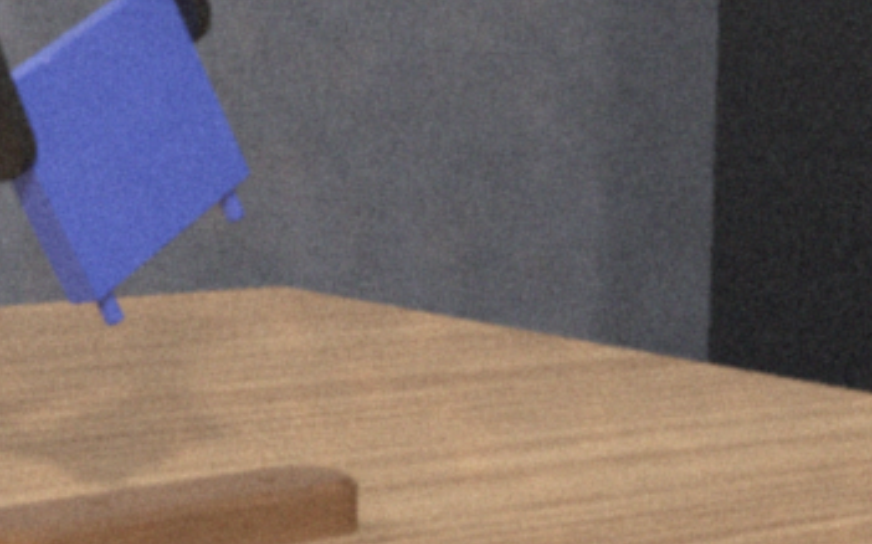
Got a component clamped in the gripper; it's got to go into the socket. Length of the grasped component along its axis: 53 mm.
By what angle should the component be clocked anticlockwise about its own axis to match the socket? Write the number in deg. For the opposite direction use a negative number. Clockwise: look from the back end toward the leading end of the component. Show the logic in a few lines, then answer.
Across its leading end, its midline runs from (110, 327) to (242, 214)
Matched to the socket, that would run from (93, 327) to (260, 213)
So it's rolled about 15° anticlockwise
=> -15
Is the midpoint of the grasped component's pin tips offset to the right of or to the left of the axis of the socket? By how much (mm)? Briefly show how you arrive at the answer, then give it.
Leading end at (178, 269), socket at (187, 490)
Gap along the axis ≈ 47.4 mm
Pushed straight in, it lands at (185, 493)
Its miss has a component of 1.9 px to the left
Scale that way ≈ 4.66 px/mm
Offset = 1.9 / 4.66 = 0.4 mm
=> left, 0.4 mm
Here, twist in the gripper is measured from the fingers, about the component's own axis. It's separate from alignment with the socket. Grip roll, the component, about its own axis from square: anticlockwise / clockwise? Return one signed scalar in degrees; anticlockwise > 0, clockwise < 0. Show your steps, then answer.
Across its leading end, its midline runs from (110, 327) to (242, 214)
Square in the fingers, that would run from (110, 327) to (242, 214)
So it's rolled about 0°
=> 0
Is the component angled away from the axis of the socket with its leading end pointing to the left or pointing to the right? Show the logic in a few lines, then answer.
Leading end at (178, 269)
50 mm back along its center line: (74, 48)
If it were straight, that would be at (170, 20)
The difference has a component of 95.7 px to the left
At about 4.99 px/mm, that's 95.7 / 4.99 = 19.2 mm
Its back end leans asin(19.2 / 50) = 23° that way, so its leading end points to the right
=> right
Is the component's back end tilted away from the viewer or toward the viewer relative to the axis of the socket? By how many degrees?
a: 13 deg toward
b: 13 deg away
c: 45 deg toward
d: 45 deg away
a
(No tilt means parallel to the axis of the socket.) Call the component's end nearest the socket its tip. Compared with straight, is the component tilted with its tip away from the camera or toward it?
It's tilted with its tip away from the camera.
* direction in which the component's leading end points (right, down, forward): [0.40, 0.80, 0.44]
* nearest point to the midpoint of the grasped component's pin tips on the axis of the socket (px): (180, 268)
